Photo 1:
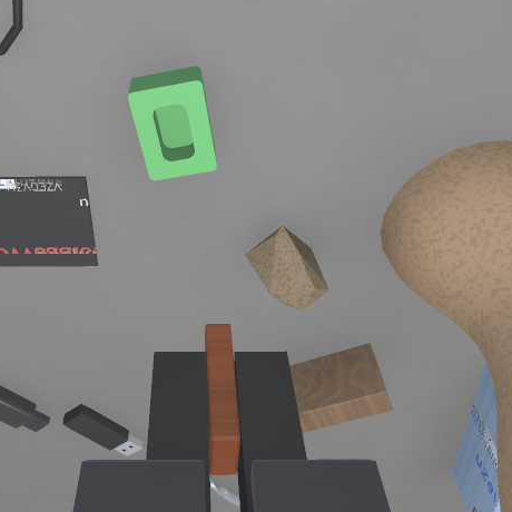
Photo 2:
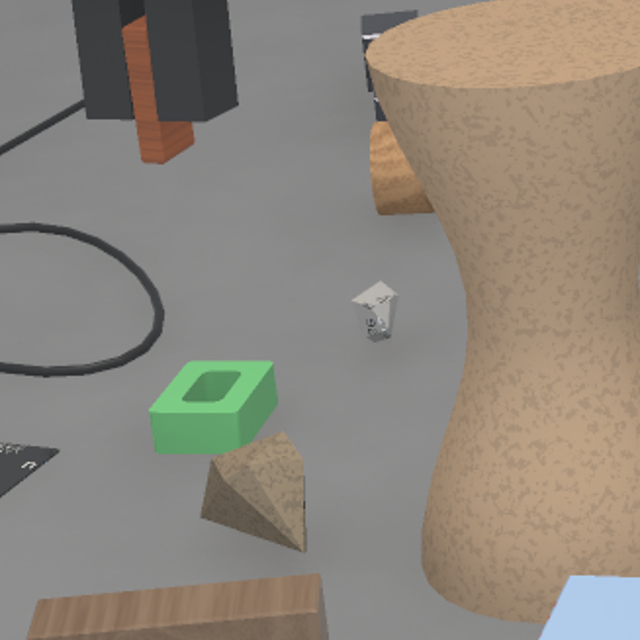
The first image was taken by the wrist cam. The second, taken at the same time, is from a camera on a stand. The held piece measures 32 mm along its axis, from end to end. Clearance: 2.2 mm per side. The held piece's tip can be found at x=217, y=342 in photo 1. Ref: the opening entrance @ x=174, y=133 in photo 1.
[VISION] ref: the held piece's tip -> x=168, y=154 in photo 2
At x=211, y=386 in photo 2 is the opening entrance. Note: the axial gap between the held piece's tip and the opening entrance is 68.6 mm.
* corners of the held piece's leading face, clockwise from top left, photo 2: x=144, y=163, x=173, y=144, x=192, y=145, x=163, y=164
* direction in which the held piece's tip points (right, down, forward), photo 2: [0.08, 0.92, 0.38]
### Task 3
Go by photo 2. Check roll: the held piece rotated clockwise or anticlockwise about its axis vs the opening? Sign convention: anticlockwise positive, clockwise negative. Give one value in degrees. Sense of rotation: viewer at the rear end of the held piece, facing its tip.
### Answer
-10
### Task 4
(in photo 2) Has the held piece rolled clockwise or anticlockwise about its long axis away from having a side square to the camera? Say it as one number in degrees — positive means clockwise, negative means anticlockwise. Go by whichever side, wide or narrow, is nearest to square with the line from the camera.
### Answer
+32
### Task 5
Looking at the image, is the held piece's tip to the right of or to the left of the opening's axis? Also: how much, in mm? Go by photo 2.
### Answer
2.2 mm left
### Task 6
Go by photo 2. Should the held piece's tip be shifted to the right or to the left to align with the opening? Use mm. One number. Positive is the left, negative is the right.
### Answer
-2.2
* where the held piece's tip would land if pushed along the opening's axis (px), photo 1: x=207, y=191
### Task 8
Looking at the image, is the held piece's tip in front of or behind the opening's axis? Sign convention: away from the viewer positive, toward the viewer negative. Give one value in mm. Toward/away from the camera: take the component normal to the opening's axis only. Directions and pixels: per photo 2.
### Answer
-24.4
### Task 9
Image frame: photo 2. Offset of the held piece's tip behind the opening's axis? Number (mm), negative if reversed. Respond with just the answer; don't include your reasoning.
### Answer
-24.4
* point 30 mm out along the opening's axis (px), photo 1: x=173, y=185
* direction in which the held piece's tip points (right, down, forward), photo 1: [-0.01, -0.66, 0.75]
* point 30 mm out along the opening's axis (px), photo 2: x=195, y=273
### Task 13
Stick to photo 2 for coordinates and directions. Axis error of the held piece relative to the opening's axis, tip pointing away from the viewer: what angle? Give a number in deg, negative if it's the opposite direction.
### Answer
0
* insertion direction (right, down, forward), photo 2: [0.08, 0.92, 0.38]
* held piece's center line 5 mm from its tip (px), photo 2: x=165, y=133
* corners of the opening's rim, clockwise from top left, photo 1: x=150, y=108, x=185, y=102, x=196, y=157, x=164, y=162
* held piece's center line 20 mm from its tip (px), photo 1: x=221, y=409
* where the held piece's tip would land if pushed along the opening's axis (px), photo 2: x=208, y=426
